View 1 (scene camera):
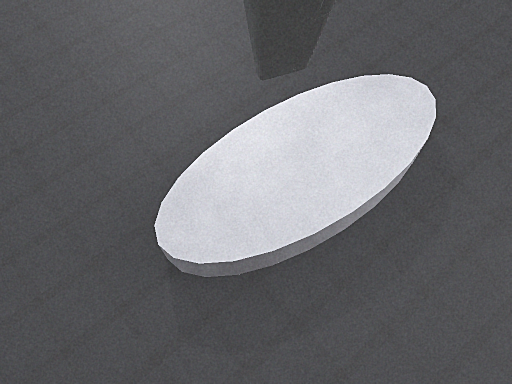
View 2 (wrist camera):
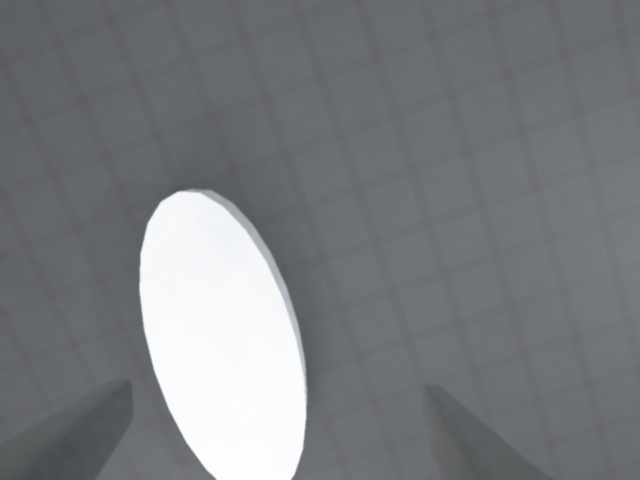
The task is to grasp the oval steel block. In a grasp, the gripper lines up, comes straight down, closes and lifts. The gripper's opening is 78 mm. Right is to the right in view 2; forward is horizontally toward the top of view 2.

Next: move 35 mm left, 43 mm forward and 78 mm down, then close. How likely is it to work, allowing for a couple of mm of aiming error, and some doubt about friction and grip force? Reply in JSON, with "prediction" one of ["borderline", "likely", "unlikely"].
{"prediction": "unlikely"}

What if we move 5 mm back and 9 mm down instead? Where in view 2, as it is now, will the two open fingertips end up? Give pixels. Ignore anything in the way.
[147, 398] and [414, 404]

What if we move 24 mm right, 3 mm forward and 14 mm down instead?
[232, 366] and [492, 371]

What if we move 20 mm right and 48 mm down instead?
[237, 332] and [445, 336]

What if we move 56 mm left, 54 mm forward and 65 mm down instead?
[48, 184] and [247, 189]

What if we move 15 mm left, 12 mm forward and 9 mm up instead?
[53, 371] and [371, 378]

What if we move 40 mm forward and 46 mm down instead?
[178, 227] and [397, 232]

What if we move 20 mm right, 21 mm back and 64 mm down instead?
[248, 365] and [434, 369]

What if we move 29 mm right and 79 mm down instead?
[271, 306] and [446, 309]
